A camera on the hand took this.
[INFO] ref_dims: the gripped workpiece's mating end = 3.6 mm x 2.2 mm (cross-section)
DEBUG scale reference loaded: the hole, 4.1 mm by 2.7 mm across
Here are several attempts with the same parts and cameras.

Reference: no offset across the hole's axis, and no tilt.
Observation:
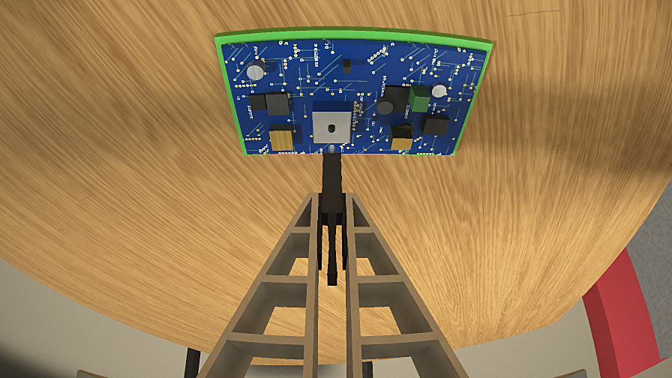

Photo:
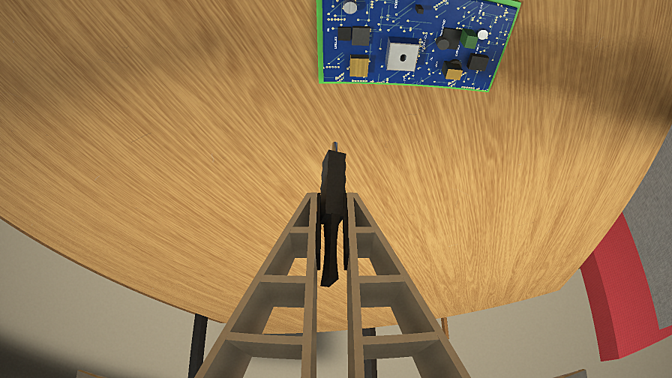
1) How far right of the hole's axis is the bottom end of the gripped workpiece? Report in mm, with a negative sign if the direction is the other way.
-32
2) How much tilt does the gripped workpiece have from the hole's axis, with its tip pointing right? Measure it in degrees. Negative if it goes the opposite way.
2.1

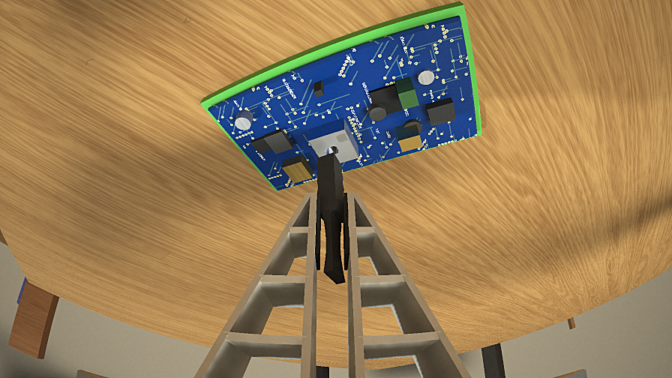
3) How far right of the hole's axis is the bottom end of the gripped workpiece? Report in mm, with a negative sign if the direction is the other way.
-2
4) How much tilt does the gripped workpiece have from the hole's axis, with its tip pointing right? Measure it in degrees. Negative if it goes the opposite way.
-1.9

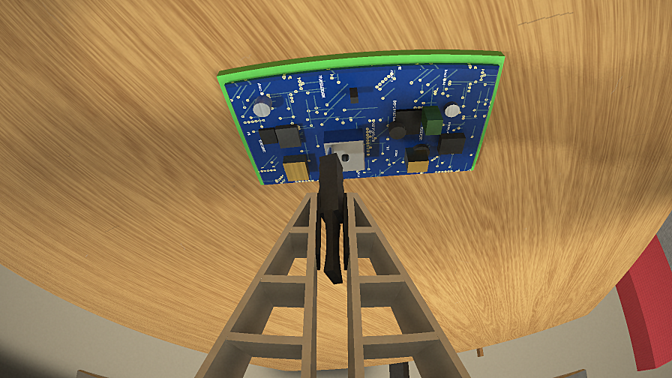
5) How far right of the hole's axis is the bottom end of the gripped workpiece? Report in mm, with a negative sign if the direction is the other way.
-5
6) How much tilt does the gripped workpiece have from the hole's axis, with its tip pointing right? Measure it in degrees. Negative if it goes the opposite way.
-0.9

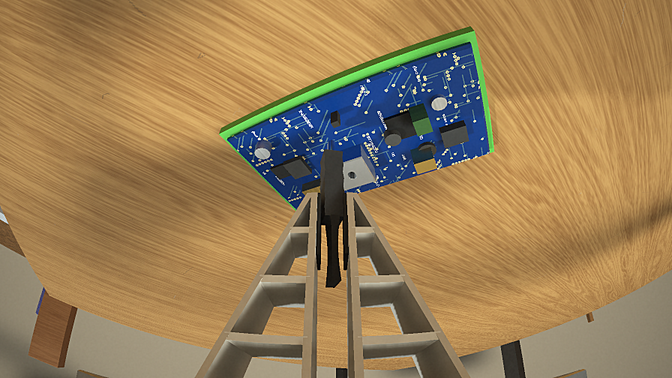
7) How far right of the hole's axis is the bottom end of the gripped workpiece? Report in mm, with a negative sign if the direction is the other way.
-7
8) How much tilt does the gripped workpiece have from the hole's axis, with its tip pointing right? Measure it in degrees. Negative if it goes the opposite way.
-0.3

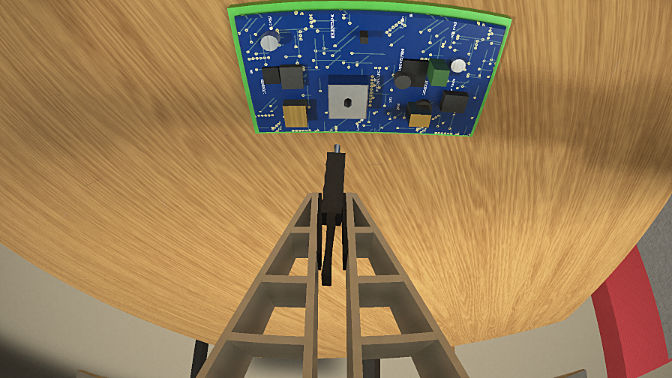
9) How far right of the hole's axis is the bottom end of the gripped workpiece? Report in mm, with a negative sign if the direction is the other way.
-4
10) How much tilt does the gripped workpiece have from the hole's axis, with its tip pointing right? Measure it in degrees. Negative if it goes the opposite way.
2.5

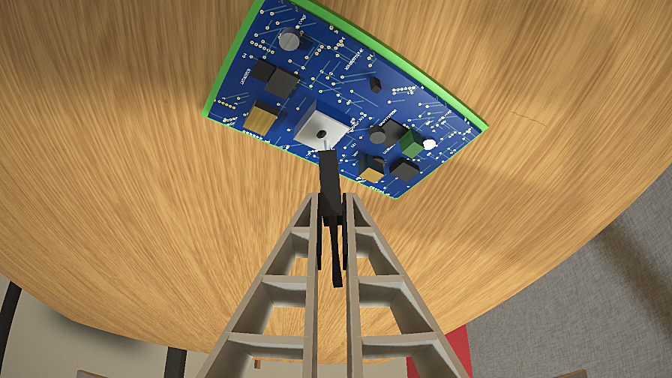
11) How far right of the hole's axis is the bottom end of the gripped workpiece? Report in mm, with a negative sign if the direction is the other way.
2
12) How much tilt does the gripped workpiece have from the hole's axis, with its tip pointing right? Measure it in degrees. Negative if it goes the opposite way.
-4.0

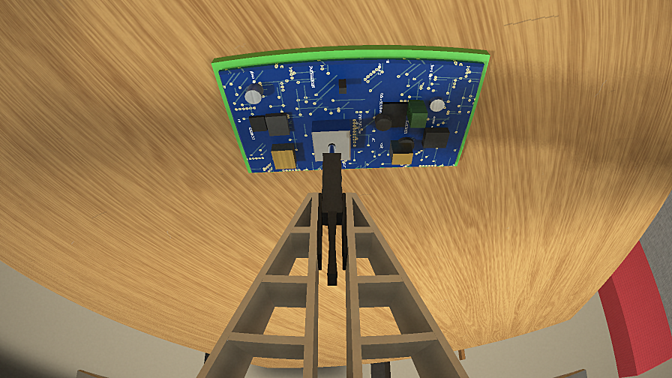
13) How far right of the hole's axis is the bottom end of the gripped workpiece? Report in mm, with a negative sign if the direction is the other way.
0
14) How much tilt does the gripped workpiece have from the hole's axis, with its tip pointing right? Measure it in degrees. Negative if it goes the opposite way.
0.0
